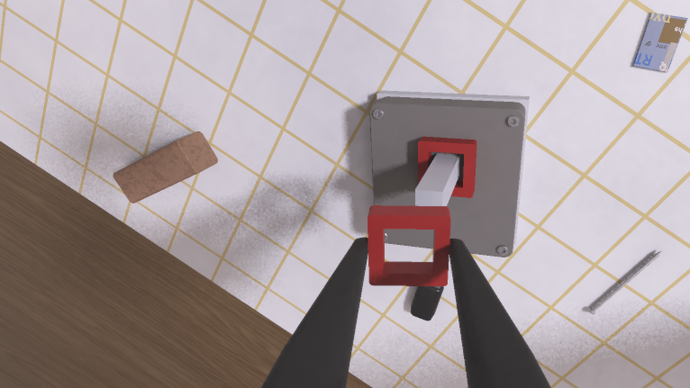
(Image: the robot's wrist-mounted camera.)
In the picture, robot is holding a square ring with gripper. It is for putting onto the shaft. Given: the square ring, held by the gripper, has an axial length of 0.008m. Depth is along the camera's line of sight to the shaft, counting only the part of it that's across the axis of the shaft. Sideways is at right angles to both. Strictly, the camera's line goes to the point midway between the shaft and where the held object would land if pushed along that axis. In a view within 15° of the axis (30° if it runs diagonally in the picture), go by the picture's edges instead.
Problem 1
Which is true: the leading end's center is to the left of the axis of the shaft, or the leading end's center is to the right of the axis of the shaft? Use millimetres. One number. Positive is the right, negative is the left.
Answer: -0.4
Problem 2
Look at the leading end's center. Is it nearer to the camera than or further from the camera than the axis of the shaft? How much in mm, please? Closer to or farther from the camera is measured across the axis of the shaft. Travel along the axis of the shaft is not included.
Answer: further, 2.5 mm
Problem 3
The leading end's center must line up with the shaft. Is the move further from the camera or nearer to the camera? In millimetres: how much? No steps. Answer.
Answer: nearer, 2.5 mm
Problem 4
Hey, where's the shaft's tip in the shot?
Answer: (428, 203)
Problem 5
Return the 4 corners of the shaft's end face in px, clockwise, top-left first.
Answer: (415, 189), (442, 192), (442, 217), (415, 214)
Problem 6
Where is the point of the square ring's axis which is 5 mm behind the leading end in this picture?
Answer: (408, 247)
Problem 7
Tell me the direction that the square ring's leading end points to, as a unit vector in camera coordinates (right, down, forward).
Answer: [0.00, -0.38, 0.92]
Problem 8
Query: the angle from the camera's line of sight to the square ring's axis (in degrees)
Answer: 29°
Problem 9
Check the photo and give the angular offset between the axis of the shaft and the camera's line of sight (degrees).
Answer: 27°
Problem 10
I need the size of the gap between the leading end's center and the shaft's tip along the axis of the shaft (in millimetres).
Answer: 29.3 mm
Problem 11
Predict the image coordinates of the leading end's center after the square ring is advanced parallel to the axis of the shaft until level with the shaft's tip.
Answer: (425, 207)
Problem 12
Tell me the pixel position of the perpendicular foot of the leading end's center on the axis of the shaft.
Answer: (412, 235)
